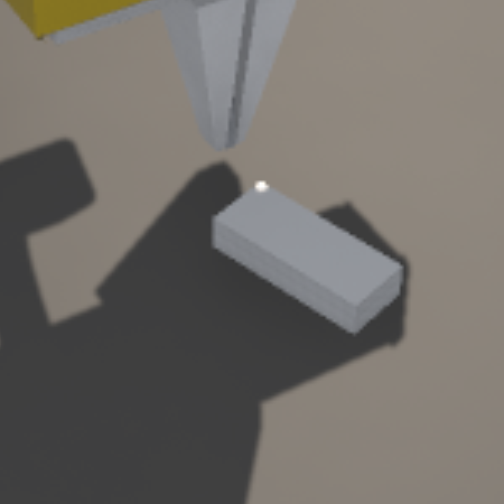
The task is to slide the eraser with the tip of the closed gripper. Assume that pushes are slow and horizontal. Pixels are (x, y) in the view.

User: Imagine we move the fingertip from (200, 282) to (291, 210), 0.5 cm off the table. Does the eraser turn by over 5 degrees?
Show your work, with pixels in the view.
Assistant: In the view, it goes mostly right.
The center of mass is at (305, 255).
The push's line passes above the center of mass.
Pushing right, above the center of mass, turns it clockwise.
Answer: Yes.
